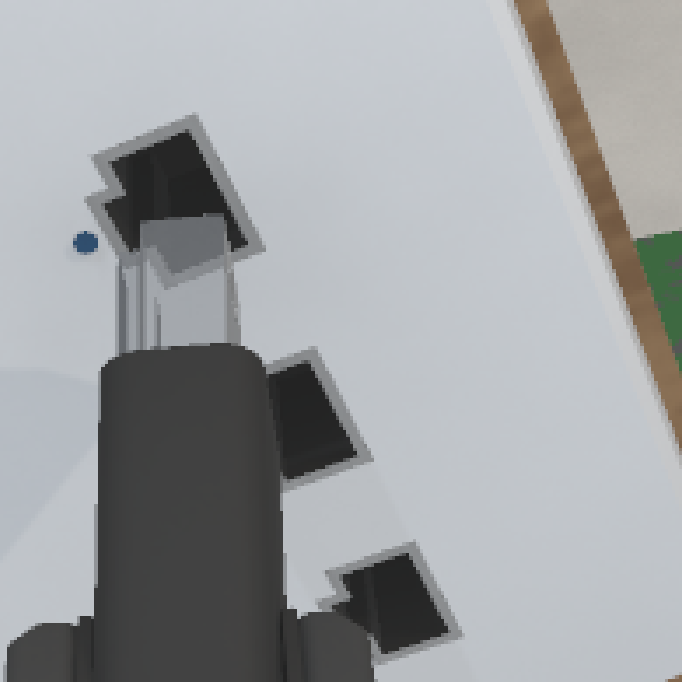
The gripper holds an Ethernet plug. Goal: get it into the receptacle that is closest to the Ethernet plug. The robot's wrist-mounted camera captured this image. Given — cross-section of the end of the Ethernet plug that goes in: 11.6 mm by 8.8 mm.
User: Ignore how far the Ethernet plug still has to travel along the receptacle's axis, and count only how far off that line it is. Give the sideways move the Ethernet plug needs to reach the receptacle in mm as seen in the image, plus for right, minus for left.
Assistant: -0.7 mm

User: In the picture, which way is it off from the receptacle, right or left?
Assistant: right

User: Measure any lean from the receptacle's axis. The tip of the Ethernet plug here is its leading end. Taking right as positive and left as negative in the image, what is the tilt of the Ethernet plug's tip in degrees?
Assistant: 2°

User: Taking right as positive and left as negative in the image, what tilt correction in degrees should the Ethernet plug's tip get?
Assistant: -2°

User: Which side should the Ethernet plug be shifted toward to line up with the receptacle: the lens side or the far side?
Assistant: the lens side

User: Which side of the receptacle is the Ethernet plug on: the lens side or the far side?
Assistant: the far side

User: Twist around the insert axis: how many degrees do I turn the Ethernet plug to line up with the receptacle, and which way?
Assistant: 16°, counterclockwise

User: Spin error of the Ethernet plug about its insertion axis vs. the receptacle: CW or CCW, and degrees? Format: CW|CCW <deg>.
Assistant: CW 16

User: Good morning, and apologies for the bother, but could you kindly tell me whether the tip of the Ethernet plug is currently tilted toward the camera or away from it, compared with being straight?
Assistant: Toward
